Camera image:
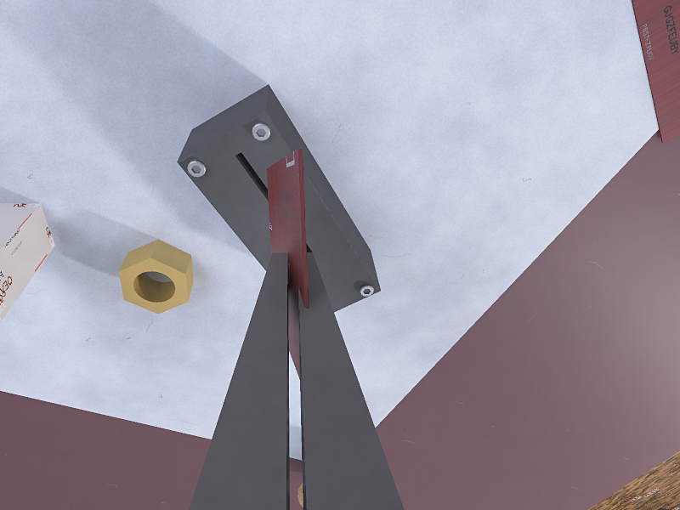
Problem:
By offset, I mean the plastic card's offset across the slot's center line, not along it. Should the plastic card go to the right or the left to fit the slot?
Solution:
It should go to the right.
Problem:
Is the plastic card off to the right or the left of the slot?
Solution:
It's off to the left.
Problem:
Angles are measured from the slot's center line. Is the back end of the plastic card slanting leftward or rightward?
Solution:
It slants rightward.
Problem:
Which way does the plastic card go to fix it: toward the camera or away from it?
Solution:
Toward the camera, 0.9 mm.
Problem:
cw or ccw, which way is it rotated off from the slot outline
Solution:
cw
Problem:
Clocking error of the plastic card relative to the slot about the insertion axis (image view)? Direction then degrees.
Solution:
CW 31 deg
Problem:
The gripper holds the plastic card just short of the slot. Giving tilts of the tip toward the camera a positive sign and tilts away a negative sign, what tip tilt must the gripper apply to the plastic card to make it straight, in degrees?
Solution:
+28°
